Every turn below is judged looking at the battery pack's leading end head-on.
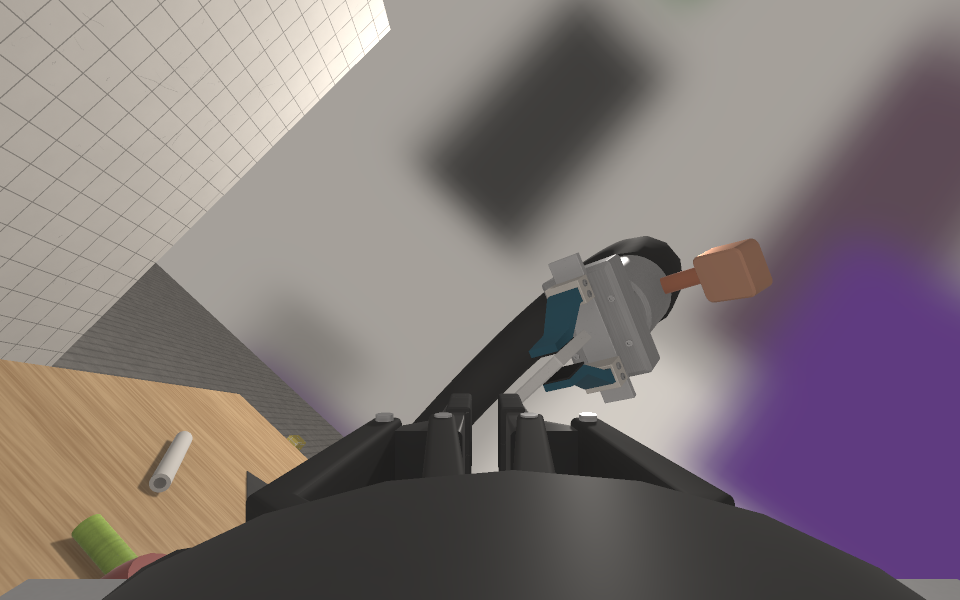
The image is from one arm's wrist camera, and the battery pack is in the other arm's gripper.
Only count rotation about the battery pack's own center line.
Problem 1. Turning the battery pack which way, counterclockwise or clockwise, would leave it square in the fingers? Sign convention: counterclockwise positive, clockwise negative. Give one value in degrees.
-24.6
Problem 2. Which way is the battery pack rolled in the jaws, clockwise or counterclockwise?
counterclockwise
